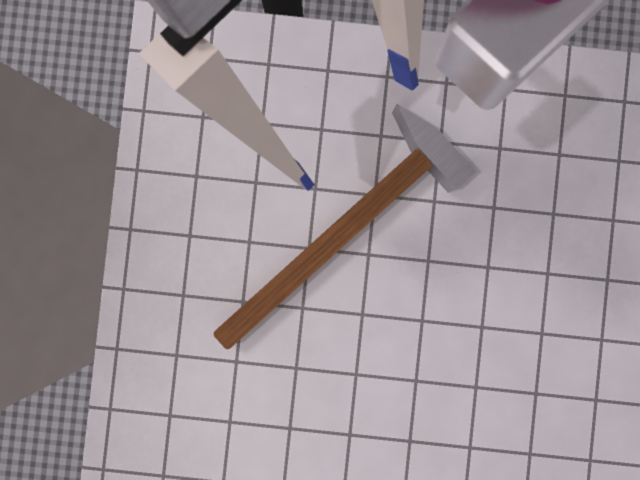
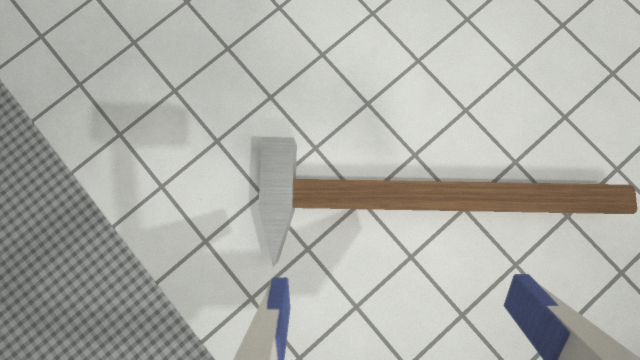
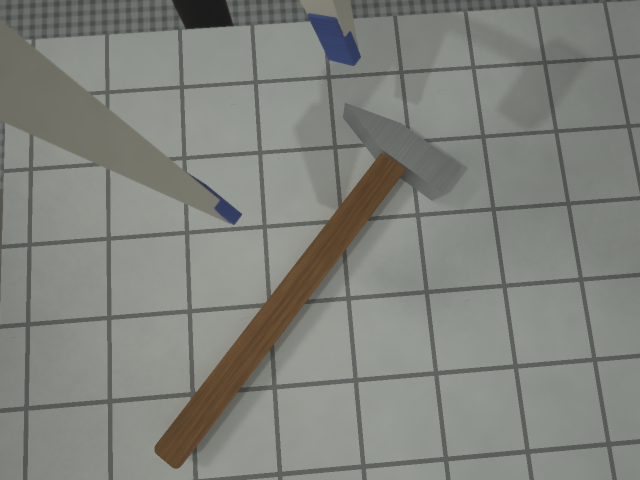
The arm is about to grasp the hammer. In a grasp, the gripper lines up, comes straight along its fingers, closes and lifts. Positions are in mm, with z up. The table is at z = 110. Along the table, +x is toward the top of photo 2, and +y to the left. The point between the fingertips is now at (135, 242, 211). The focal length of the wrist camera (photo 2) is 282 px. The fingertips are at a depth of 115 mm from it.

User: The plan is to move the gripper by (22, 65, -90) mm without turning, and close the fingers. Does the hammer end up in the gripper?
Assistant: Yes
